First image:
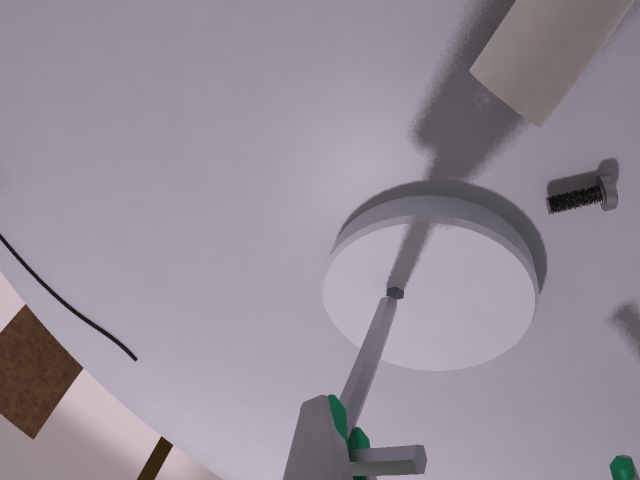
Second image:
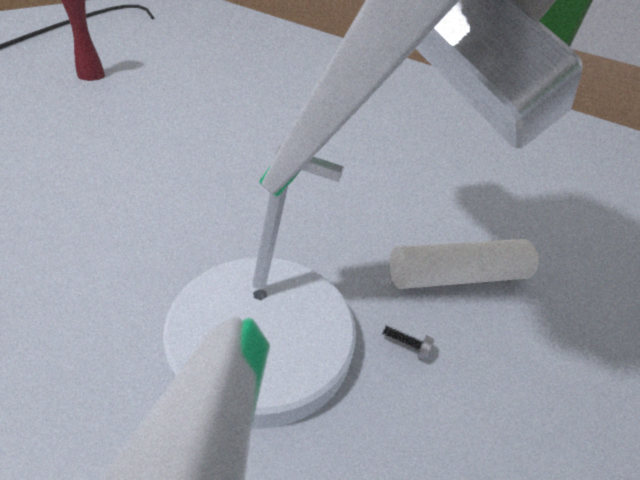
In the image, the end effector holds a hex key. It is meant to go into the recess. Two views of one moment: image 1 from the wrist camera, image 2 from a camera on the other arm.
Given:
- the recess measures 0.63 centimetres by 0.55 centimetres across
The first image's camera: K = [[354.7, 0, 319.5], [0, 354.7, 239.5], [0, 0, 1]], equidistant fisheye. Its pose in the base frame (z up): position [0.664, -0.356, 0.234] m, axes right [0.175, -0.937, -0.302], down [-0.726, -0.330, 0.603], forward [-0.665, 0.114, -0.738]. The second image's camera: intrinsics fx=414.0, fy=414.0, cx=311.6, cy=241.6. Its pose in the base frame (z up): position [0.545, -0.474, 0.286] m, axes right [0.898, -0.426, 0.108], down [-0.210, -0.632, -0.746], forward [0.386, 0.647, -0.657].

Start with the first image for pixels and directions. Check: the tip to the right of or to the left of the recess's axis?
left
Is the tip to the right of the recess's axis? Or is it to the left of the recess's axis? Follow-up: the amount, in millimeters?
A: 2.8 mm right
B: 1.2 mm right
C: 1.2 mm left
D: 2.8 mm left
C
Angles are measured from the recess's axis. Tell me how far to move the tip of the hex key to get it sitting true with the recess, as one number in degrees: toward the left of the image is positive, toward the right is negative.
4°
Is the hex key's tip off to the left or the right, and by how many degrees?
The right, 4°
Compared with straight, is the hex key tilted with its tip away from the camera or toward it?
It's tilted with its tip away from the camera.
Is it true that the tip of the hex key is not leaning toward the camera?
Yes
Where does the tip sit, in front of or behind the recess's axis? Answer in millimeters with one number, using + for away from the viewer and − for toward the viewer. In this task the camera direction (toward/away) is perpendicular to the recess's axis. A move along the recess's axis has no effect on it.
0.0
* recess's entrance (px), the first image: (395, 293)
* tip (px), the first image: (389, 302)
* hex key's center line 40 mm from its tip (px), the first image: (349, 406)
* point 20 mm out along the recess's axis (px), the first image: (383, 345)
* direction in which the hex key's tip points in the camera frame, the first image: [0.36, -0.42, 0.83]
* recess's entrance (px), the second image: (260, 294)
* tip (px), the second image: (258, 285)
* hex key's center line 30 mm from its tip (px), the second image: (272, 220)
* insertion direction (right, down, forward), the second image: [-0.11, 0.75, 0.66]
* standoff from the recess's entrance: 4.3 mm
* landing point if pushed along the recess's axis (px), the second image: (258, 292)
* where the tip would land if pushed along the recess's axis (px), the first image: (391, 292)
